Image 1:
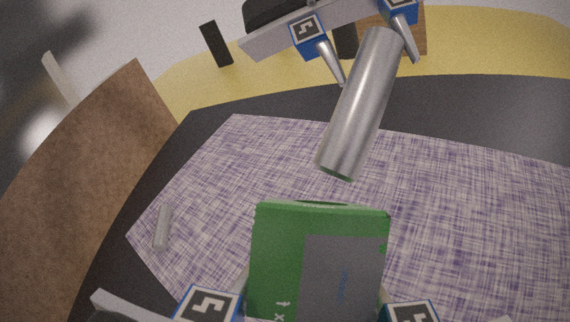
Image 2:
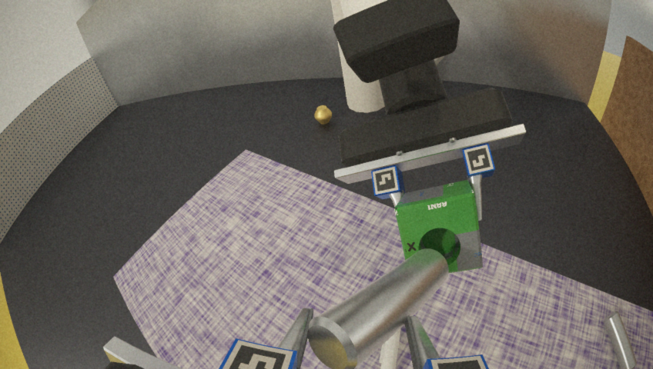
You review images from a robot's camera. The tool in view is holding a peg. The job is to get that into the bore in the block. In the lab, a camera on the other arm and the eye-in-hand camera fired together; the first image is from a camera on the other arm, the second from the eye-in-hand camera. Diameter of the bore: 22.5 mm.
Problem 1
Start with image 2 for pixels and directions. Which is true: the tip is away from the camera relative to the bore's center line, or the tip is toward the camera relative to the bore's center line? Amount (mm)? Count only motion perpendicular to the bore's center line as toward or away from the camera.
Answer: 5.5 mm away
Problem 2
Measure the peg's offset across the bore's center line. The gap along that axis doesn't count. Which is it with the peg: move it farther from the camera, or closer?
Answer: Move it closer to the camera, 5.5 mm.
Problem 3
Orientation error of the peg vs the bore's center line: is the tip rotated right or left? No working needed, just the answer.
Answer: Right
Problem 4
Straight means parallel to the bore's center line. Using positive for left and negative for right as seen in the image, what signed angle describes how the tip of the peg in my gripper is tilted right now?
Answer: -20°
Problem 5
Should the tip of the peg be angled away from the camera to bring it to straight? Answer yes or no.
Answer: no
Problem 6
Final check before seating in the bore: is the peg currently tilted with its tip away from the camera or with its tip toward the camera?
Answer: It is tilted with its tip 2° away from the camera.
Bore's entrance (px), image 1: [321, 202]
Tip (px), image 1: [333, 175]
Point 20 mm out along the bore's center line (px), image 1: [324, 153]
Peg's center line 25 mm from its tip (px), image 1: [355, 122]
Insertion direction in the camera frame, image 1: [-0.09, 0.99, -0.12]
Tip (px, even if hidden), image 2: [430, 266]
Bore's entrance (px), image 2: [439, 248]
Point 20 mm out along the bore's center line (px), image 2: [437, 265]
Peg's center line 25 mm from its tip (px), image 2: [406, 288]
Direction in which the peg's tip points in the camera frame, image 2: [0.71, -0.11, 0.69]
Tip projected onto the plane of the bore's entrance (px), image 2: [432, 257]
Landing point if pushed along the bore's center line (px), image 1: [330, 202]
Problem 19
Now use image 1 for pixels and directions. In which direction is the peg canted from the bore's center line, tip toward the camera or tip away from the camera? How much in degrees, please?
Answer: 5° away
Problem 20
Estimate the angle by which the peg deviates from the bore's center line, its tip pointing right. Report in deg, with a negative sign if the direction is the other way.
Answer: -19
